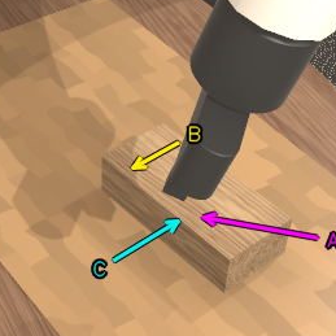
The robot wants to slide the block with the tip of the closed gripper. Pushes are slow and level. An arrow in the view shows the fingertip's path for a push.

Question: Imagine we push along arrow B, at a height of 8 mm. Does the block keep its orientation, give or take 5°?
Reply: No
